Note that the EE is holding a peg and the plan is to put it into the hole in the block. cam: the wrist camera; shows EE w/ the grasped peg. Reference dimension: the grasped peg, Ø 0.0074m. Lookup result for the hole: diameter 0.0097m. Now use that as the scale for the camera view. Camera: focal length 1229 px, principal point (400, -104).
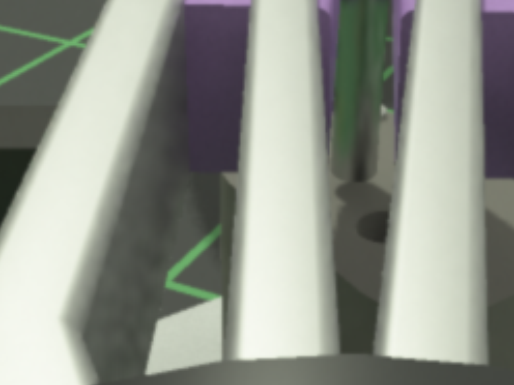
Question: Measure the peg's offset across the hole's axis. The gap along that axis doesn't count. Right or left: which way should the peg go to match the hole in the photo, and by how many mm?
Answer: Right, 5 mm

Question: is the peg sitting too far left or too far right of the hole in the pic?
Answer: too far left

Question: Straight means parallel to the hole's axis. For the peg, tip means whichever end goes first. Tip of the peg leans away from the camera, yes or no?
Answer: Yes

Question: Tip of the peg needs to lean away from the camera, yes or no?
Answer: No

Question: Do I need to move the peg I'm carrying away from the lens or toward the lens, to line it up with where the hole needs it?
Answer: I need to move it toward the lens.

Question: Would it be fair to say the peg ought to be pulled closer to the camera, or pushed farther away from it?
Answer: pulled
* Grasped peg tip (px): (353, 169)
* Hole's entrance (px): (387, 224)
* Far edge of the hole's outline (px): (387, 207)
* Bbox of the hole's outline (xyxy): [355, 207, 419, 241]
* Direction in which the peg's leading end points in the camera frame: [-0.07, 0.94, 0.33]
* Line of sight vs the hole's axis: 59°
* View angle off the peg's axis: 58°
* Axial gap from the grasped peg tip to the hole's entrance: 3 mm
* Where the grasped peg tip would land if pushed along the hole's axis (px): (353, 188)
